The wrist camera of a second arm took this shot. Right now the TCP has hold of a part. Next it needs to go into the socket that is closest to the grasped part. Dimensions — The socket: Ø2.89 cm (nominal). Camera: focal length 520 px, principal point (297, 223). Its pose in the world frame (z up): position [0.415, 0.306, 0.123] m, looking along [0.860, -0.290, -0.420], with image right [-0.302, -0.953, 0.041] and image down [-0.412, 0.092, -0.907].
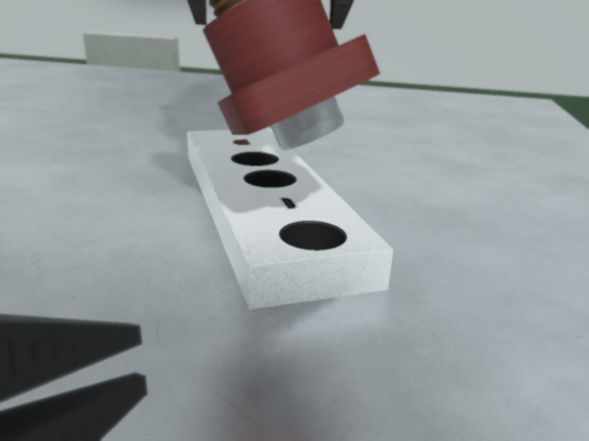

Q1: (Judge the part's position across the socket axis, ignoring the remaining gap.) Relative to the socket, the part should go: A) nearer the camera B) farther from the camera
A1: B

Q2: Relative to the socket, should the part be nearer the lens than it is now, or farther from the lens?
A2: Farther

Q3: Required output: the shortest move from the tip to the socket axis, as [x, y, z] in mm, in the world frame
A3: [1.4, -3.0, 0.0]

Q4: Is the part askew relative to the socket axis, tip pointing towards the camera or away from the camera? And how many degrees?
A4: Towards, 7.6 deg

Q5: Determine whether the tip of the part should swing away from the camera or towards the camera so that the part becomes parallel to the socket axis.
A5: Away

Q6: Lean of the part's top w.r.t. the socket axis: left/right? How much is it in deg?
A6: Left, 26.3 deg

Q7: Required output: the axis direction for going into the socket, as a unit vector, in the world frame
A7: [0.00, 0.00, -1.00]

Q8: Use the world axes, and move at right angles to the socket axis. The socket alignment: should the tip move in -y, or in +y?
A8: -y

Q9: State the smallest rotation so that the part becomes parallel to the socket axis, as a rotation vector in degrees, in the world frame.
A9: [22, -16, 0]
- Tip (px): (313, 136)
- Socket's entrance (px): (312, 234)
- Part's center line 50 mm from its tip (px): (262, 17)
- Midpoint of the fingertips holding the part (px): (269, 26)
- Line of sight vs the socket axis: 64.1 deg
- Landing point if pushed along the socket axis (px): (307, 236)
